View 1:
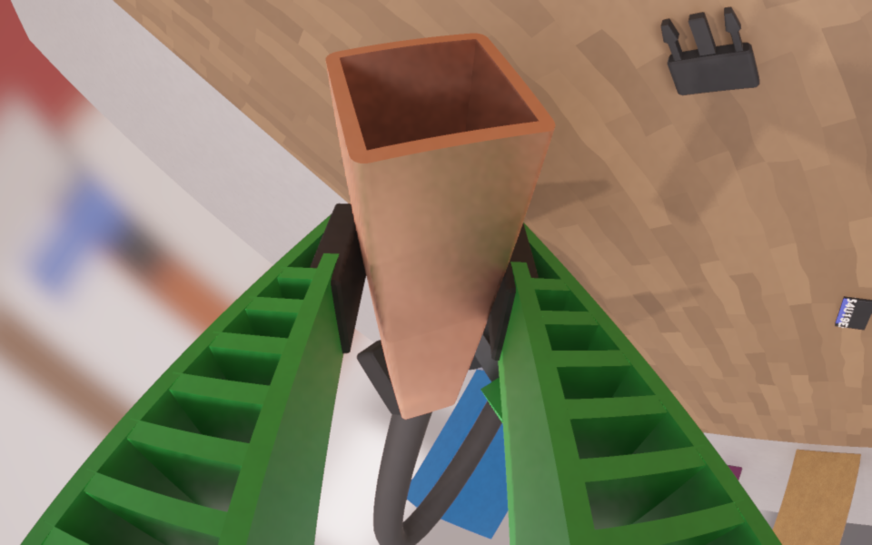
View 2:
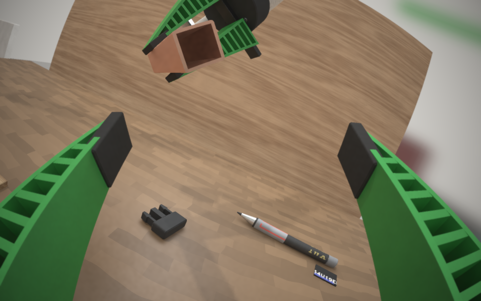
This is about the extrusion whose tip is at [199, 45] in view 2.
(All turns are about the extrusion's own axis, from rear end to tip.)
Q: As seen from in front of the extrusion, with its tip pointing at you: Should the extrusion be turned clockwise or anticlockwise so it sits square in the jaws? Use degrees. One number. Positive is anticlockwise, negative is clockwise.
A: 19
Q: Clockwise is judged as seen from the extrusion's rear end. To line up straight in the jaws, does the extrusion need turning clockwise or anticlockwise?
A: Clockwise
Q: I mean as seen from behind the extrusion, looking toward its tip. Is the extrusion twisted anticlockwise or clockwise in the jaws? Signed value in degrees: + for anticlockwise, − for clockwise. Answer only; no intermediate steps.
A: 19
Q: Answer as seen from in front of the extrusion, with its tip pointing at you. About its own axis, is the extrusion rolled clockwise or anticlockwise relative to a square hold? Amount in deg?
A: Clockwise, 19 degrees
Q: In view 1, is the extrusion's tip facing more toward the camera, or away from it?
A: Away
